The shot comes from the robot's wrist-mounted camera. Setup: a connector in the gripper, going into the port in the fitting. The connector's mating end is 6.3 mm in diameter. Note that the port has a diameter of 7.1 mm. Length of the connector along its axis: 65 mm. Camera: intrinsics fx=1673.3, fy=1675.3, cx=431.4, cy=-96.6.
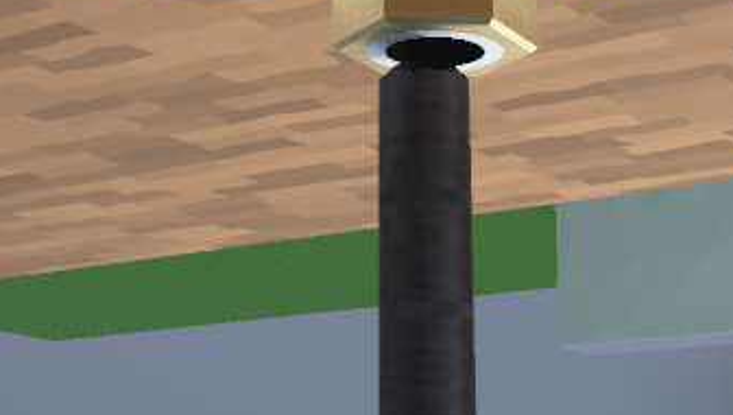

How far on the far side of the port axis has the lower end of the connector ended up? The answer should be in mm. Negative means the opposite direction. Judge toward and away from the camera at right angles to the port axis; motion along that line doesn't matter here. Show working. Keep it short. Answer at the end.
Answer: Leading end at (423, 68), port at (435, 51)
Gap along the axis ≈ 1.4 mm
Pushed straight in, it lands at (423, 49)
Its miss has a component of 2.4 px to the near side
Scale that way ≈ 4.34 px/mm
Offset = 2.4 / 4.34 = 0.6 mm
Answer: -0.6
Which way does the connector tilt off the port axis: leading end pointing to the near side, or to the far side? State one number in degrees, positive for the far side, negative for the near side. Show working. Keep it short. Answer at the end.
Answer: Leading end at (423, 68)
20 mm back along its center line: (426, 362)
If it were straight, that would be at (423, 362)
The difference has a component of 0.8 px to the far side
At about 2.06 px/mm, that's 0.8 / 2.06 = 0.4 mm
Its rear end leans asin(0.4 / 20) = 1° that way, so its leading end points to the near side
Answer: -1
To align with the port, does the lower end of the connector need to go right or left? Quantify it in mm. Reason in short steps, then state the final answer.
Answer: Leading end at (423, 68), port at (435, 51)
Gap along the axis ≈ 1.4 mm
Pushed straight in, it lands at (423, 49)
Its miss has a component of 11.3 px left
Scale that way ≈ 14.15 px/mm
Offset = 11.3 / 14.15 = 0.8 mm
Answer: 0.8 mm right
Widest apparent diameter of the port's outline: 100 px
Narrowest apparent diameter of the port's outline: 30 px
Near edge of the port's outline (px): (435, 36)
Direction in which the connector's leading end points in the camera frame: [-0.01, -0.93, 0.37]
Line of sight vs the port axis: 72°
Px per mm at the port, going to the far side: 4.3
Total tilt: 1°
